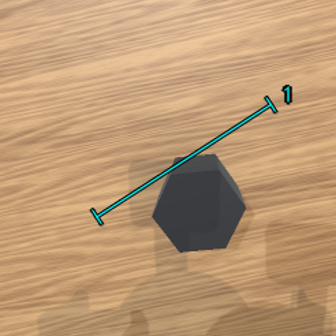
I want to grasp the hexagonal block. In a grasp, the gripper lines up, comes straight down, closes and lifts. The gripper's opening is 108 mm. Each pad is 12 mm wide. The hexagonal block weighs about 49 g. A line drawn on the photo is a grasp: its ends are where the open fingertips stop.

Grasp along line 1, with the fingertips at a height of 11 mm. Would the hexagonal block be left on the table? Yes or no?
Yes
